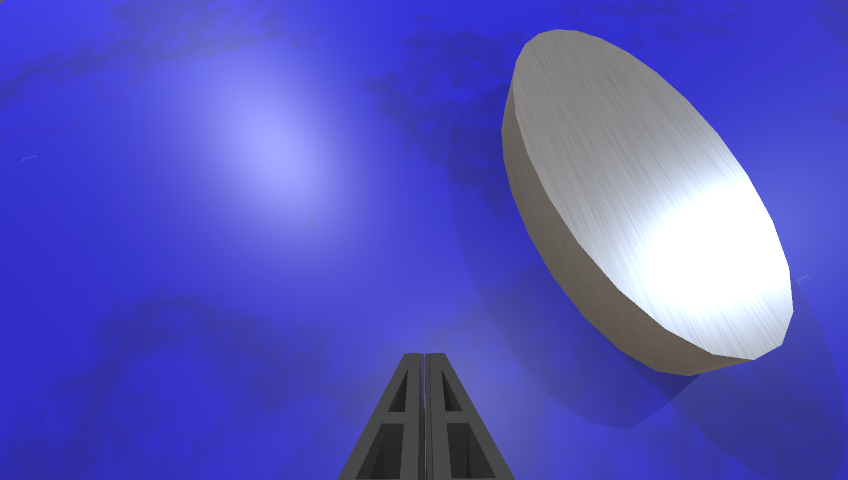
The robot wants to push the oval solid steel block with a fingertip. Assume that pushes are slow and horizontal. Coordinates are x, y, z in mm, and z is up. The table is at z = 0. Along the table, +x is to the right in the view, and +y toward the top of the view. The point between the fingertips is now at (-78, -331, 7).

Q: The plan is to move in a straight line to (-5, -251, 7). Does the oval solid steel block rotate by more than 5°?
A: No.
